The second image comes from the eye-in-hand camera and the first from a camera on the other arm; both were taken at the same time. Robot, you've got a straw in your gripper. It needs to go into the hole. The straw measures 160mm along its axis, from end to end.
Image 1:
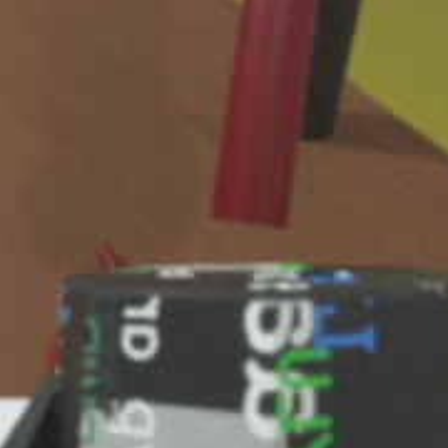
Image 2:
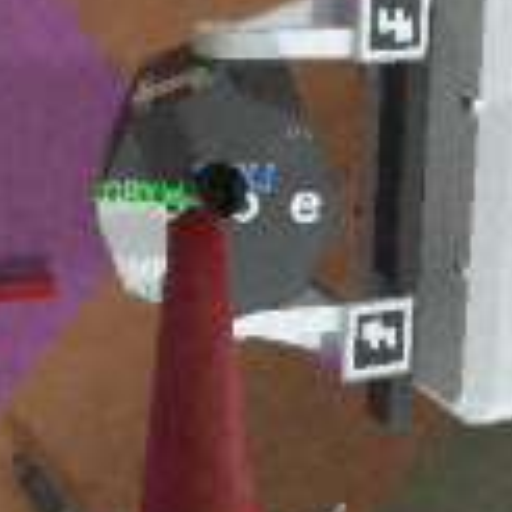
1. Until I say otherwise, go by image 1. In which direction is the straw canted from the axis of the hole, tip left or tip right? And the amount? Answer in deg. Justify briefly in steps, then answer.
Tip at (248, 224)
20 mm back along its center line: (270, 65)
If it were straight, that would be at (249, 63)
The difference has a component of 21.3 px right
At about 7.87 px/mm, that's 21.3 / 7.87 = 2.7 mm
Its tail end leans asin(2.7 / 20) = 8° that way, so its tip points left
Answer: Left, 8 deg
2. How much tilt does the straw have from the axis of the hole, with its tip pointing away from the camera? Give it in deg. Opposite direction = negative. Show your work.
Tip at (248, 224)
20 mm back along its center line: (270, 65)
If it were straight, that would be at (249, 63)
The difference has a component of 0.2 px farther from the camera
At about 1.68 px/mm, that's 0.2 / 1.68 = 0.1 mm
Its tail end leans asin(0.1 / 20) = 0° that way
Answer: 0
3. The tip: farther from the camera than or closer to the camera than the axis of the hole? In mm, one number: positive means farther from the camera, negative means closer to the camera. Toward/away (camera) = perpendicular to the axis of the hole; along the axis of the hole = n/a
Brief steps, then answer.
Image 1: tip at (248, 224), hole at (302, 274)
Image 2: tip at (195, 232), hole at (218, 191)
Let g be the gap along the axis, d the offset away from image 1's camera, and s the offset to the right in image 1
s ≈ -6.4 mm
In image 1 it looks 5.9 mm out along the axis: 1.0 g + 0.06 d = 5.9
In image 2 it looks -4.9 mm across the axis (right is positive): -0.99 d + 0.1 s = -4.9
Solving: g = 5.6 mm, d = 4.3 mm
Answer: 4.3
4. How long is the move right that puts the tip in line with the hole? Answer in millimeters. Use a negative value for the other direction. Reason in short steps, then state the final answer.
Tip at (248, 224), hole at (302, 274)
Gap along the axis ≈ 5.6 mm
Pushed straight in, it lands at (247, 272)
Its miss has a component of 54.2 px left
Scale that way ≈ 8.52 px/mm
Offset = 54.2 / 8.52 = 6.4 mm
Answer: 6.4
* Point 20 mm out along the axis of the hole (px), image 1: (300, 101)
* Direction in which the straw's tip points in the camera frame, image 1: [-0.14, 0.97, -0.20]
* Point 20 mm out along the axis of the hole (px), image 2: (221, 223)
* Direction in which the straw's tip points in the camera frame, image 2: [-0.01, -0.02, 1.00]
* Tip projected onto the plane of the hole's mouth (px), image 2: (195, 223)
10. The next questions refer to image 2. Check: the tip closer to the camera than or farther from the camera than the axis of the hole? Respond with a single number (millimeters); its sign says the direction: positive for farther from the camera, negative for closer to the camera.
6.0
